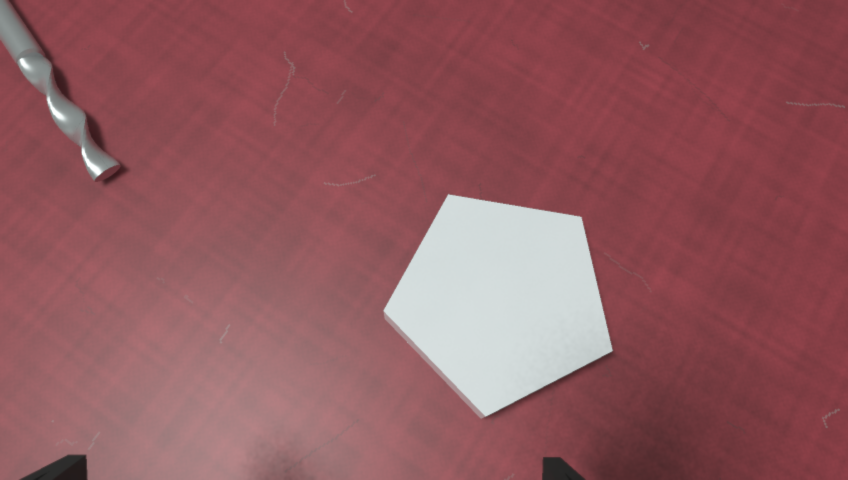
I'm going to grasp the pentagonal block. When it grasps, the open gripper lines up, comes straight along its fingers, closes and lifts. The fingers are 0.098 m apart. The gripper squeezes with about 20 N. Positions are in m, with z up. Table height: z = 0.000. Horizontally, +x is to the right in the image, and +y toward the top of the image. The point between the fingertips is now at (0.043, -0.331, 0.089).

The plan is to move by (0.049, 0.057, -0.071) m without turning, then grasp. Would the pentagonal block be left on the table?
Yes
